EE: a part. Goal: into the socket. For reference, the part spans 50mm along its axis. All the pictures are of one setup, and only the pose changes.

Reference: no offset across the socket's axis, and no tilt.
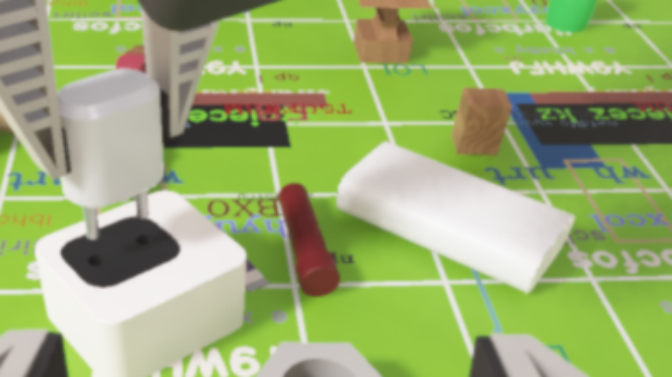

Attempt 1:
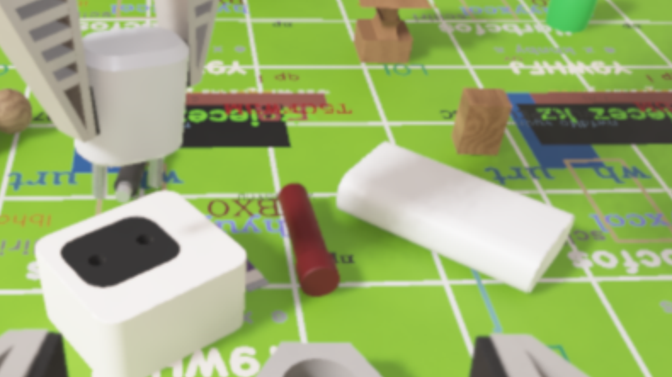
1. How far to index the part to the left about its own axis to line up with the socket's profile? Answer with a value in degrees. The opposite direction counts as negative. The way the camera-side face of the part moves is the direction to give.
-8.0

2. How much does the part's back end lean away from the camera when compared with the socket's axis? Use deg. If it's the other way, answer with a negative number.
-1.1

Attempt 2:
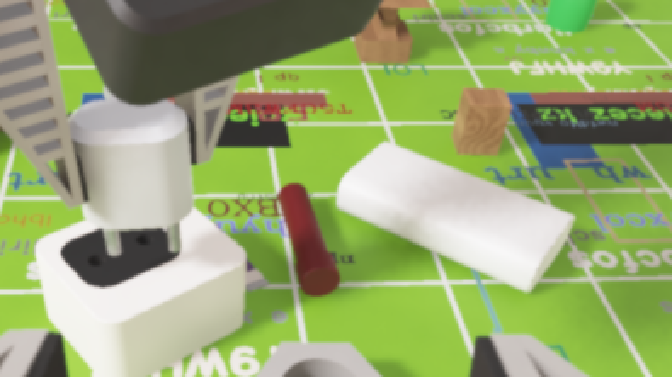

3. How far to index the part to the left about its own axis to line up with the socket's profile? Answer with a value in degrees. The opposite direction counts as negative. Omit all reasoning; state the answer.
-33.5

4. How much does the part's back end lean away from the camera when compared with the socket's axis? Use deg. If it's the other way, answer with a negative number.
-3.0

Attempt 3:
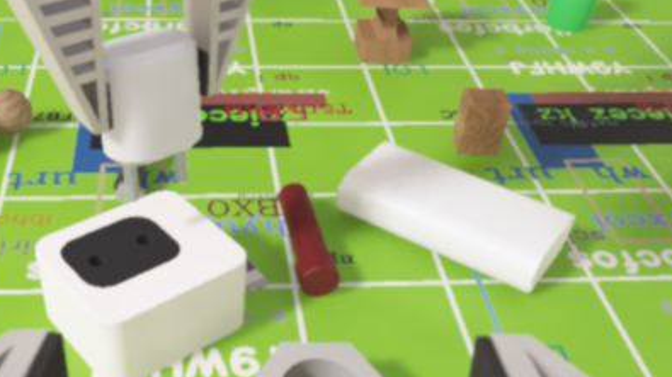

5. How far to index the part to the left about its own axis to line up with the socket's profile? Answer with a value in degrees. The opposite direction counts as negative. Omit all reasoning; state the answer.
-1.1

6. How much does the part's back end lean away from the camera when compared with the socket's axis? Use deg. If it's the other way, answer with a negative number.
+5.0

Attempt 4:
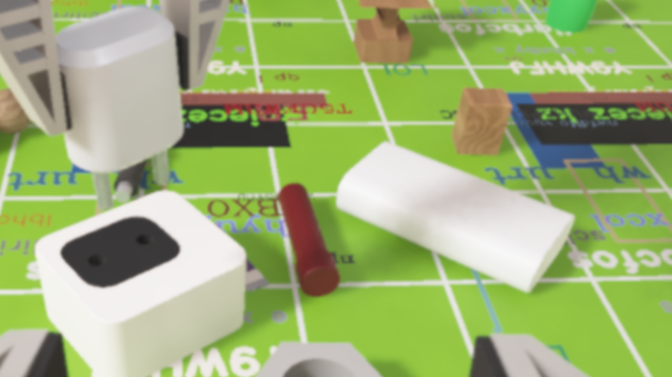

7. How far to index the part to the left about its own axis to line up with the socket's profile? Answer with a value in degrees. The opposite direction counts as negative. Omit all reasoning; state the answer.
0.0

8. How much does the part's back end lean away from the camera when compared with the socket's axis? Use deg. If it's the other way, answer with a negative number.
-1.6
